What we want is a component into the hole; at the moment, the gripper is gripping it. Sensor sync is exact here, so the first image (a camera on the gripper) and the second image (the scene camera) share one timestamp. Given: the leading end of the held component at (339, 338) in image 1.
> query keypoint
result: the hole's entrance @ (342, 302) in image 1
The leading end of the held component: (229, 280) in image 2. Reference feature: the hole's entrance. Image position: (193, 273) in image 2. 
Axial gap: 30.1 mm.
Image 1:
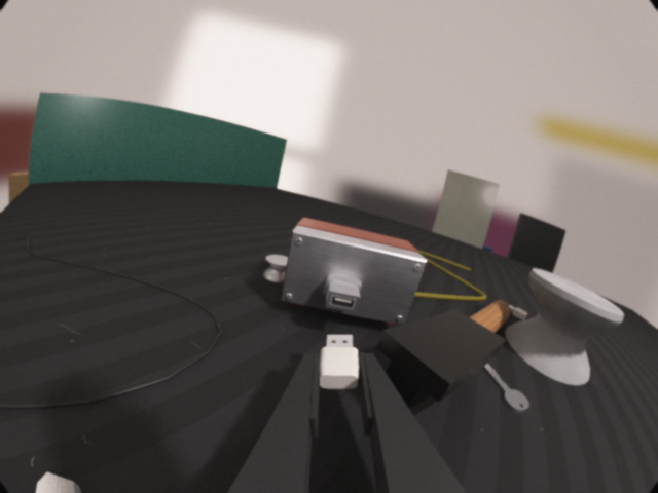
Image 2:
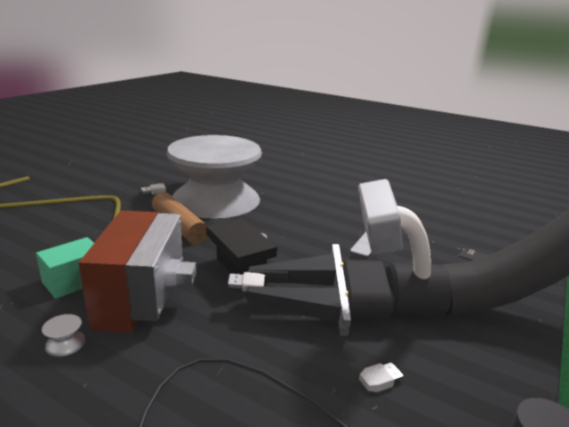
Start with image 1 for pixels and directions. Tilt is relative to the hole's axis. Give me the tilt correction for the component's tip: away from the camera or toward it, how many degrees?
Away from the camera, 2°

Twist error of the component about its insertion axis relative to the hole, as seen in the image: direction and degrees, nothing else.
counterclockwise 12°

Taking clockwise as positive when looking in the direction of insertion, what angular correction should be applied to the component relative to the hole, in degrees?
12°

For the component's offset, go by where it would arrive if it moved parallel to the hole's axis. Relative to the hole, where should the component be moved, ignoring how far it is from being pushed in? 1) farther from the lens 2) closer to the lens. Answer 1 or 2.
2

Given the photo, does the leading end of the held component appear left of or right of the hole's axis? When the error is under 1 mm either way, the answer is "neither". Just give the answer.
Left
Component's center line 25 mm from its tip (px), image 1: (338, 374)
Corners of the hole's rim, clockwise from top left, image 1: (333, 296), (354, 300), (352, 308), (331, 303)
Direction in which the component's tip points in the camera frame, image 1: [0.05, -0.29, 0.95]
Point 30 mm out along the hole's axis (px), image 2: (229, 275)
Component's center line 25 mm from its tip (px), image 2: (258, 282)
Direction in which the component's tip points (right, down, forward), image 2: [-1.00, -0.09, -0.03]
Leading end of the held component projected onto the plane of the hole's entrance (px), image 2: (194, 278)
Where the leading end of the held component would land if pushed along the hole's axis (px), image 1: (339, 309)

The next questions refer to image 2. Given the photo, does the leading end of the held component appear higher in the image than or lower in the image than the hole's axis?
Lower

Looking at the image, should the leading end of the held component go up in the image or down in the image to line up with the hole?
Up

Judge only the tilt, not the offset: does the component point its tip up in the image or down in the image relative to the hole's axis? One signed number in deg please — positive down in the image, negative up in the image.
-2
